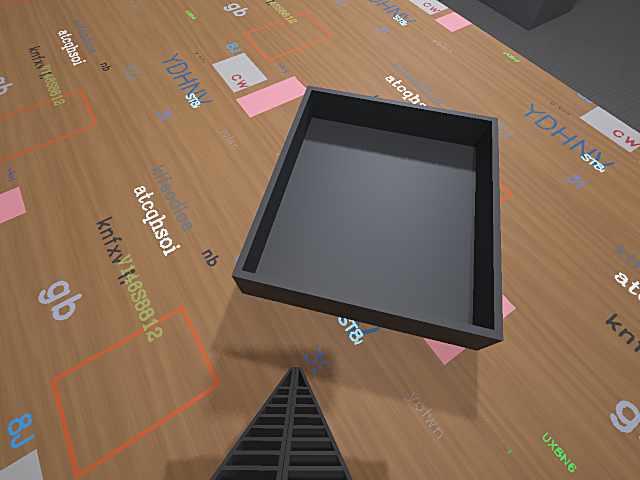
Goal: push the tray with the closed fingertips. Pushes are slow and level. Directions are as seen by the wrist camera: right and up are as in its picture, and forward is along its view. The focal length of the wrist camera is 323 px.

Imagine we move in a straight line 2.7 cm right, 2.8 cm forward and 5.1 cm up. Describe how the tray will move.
It slides along with almost no turn.
